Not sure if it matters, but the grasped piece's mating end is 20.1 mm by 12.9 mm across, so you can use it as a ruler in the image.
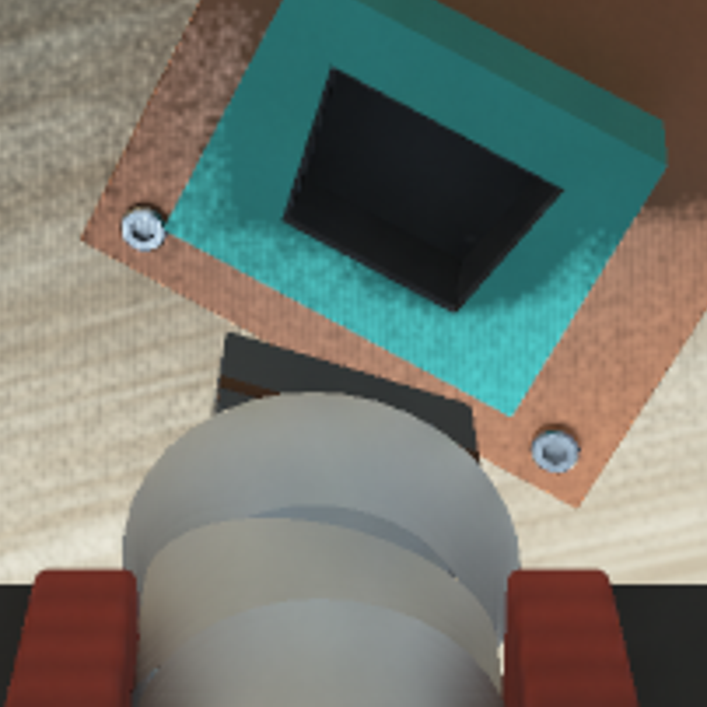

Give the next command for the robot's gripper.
Tilt the grasped piece's rear end 10° left, pivoting on its tip. Twist it 7° clockwise, as seen from its rear end. Shift the grasped piece 1.7 mm right and 7.8 mm to the near side. Then push it straight in.
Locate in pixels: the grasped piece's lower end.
(322, 430)
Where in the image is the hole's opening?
(407, 198)
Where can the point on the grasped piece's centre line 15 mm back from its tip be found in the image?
(322, 566)
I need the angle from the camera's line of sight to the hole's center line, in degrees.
26
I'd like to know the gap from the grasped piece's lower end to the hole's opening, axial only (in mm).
27.7
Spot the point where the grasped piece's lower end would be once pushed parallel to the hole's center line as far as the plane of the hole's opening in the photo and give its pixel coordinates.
(369, 266)
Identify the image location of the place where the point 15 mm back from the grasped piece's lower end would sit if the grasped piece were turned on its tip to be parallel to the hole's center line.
(287, 551)
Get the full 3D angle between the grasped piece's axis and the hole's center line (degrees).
10
